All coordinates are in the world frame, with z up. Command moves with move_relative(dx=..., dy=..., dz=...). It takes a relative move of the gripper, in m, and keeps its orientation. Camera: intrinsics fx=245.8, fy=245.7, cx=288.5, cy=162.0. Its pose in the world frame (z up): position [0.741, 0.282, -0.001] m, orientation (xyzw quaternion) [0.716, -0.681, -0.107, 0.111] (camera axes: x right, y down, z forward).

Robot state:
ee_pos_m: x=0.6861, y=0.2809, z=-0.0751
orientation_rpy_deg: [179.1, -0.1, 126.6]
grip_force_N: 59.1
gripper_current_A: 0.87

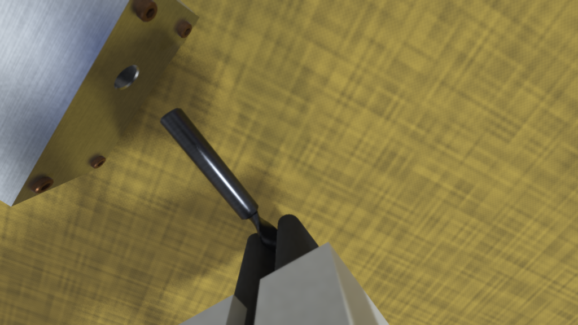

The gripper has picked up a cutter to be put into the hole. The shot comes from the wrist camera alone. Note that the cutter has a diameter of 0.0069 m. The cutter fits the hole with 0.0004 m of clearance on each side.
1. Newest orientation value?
[179.1, -0.1, 126.6]

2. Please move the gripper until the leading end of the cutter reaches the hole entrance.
move_relative(dx=0.0088, dy=0.0120, dz=-0.0027)

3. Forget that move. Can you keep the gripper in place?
move_relative(dx=0.0000, dy=0.0000, dz=0.0000)
